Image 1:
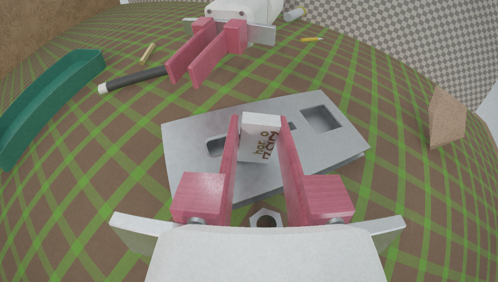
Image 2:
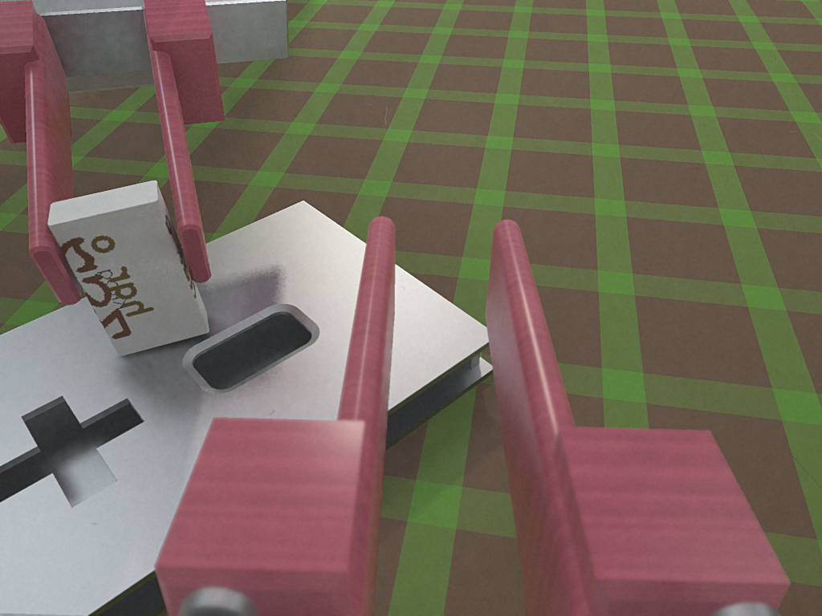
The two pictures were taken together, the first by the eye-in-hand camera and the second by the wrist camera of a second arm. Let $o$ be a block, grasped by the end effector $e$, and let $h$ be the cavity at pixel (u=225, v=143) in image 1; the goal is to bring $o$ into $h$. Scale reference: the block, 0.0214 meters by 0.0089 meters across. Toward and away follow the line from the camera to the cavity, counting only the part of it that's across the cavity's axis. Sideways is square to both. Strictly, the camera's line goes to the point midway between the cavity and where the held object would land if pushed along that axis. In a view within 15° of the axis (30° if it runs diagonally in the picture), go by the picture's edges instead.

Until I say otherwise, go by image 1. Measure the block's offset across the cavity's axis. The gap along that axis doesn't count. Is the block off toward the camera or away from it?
toward

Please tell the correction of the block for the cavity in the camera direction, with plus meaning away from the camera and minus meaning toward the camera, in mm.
+11.4 mm

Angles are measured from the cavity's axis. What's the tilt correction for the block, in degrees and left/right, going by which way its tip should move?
3° right

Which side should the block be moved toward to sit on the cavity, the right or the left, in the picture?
left

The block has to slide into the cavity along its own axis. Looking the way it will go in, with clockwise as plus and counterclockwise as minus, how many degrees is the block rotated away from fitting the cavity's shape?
+23°

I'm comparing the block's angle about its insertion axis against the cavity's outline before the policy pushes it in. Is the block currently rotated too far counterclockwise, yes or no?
No.
